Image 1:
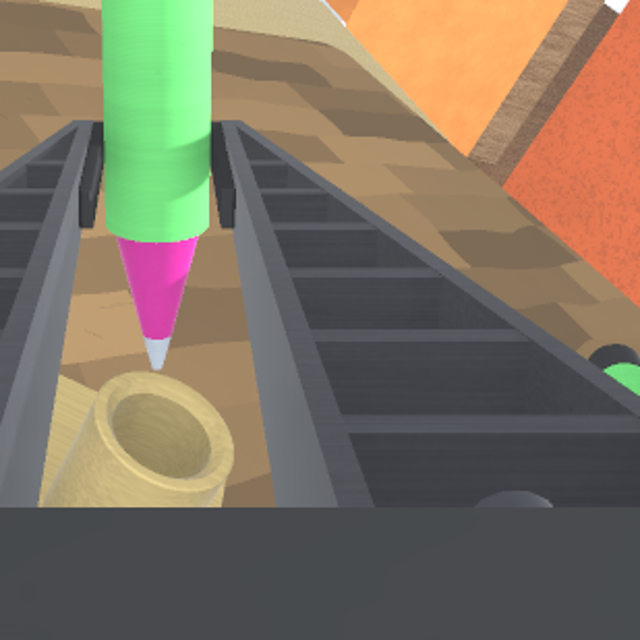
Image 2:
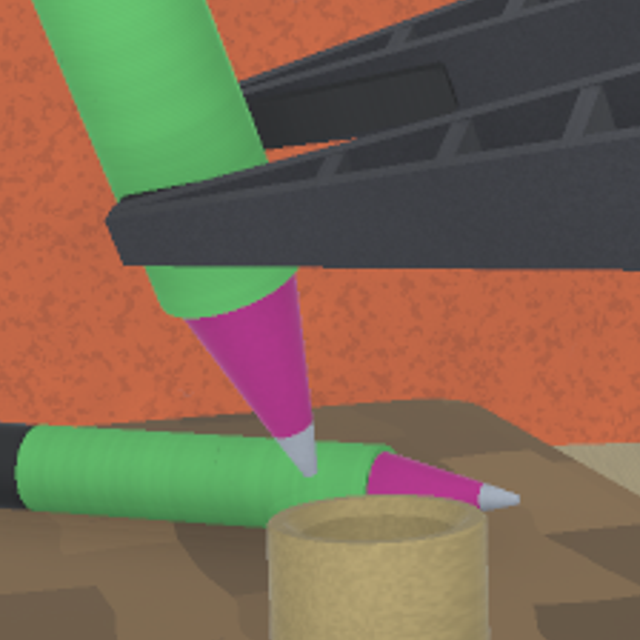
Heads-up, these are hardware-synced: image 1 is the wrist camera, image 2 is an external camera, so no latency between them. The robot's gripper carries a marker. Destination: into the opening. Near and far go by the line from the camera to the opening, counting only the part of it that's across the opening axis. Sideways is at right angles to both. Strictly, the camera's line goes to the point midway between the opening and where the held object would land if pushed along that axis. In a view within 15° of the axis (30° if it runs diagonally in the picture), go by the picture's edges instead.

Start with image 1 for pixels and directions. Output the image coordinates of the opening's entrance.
(166, 426)
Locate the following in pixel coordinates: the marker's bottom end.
(157, 367)
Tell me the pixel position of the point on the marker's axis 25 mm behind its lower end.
(157, 239)
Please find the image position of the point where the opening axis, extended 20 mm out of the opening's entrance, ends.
(211, 346)
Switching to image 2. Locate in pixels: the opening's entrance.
(376, 517)
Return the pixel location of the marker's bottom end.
(311, 472)
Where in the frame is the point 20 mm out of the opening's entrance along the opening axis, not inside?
(372, 358)
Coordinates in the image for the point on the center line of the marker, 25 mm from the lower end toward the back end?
(241, 300)
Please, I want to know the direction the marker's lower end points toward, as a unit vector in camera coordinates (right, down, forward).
[0.30, 0.85, 0.44]
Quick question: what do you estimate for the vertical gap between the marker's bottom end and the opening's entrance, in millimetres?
6 mm
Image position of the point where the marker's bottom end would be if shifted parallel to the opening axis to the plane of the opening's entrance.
(312, 524)
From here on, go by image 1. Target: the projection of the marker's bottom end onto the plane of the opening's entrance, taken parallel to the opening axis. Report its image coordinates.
(143, 392)
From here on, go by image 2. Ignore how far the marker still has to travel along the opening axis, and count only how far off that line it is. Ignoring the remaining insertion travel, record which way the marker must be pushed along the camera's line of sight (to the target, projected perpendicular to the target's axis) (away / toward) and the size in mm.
Away, 2 mm
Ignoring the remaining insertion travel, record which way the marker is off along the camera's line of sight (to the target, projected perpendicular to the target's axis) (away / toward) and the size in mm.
Toward, 2 mm
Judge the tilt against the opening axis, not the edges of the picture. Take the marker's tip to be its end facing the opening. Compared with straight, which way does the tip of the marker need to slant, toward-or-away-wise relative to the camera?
Toward the camera
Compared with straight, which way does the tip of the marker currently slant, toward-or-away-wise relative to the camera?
Away from the camera
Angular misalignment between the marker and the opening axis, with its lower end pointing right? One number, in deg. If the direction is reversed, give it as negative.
17
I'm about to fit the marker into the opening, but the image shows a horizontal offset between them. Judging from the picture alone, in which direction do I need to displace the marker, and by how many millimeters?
Right, 8 mm.
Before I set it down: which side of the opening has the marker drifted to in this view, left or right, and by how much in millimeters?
Left, 8 millimeters
